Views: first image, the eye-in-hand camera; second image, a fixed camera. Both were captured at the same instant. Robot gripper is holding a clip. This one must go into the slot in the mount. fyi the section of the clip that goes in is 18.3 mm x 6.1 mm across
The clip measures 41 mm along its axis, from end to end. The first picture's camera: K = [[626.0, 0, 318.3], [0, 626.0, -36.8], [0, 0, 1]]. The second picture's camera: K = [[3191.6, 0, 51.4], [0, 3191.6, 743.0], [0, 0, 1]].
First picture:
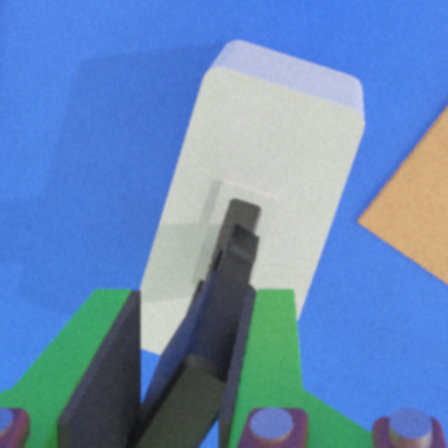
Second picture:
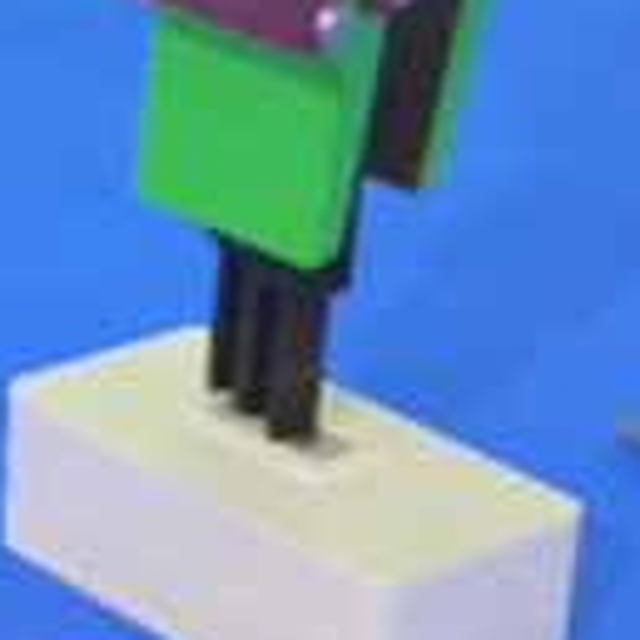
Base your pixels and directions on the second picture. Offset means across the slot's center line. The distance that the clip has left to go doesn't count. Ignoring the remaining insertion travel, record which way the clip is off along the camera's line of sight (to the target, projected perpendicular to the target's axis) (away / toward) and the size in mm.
Away, 3 mm

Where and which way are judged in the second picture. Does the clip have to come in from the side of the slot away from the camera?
Yes

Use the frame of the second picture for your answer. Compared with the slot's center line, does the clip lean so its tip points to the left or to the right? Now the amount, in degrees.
Left, 1 degree

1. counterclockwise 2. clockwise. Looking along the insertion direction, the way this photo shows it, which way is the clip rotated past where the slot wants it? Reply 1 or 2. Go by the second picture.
2

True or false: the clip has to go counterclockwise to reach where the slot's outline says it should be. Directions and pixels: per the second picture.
True.

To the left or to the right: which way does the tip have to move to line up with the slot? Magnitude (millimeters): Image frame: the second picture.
Right, 3 mm

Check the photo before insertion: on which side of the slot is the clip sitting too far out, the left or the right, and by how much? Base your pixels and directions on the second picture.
The left, 3 mm

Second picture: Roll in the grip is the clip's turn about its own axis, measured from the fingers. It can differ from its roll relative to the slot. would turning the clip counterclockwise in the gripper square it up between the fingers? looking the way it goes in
yes

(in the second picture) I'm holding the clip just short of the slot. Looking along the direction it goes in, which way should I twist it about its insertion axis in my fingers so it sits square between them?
Counterclockwise

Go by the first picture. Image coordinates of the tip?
x=228, y=261

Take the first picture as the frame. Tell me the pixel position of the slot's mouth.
x=233, y=242

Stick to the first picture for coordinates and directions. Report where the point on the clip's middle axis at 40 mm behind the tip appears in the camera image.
x=178, y=422

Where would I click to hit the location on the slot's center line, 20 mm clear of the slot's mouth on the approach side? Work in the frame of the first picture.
x=213, y=308

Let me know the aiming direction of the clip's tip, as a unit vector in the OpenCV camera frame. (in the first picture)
[0.04, -0.11, 0.99]

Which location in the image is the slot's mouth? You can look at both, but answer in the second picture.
x=283, y=426

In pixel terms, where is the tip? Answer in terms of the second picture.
x=259, y=411

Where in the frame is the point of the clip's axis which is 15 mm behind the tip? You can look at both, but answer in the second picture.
x=271, y=296

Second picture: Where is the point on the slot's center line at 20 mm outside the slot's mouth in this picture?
x=297, y=269

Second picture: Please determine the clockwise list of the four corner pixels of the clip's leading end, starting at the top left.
x=204, y=387, x=247, y=380, x=315, y=436, x=271, y=444

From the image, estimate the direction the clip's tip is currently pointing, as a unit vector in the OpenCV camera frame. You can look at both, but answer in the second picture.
[-0.06, 0.85, 0.52]

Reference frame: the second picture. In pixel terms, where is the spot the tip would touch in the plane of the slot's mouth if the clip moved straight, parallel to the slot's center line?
x=259, y=414

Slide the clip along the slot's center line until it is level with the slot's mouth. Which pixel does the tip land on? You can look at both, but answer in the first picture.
x=228, y=260

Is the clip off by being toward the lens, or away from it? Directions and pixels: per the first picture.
Away from the lens, 4 mm.
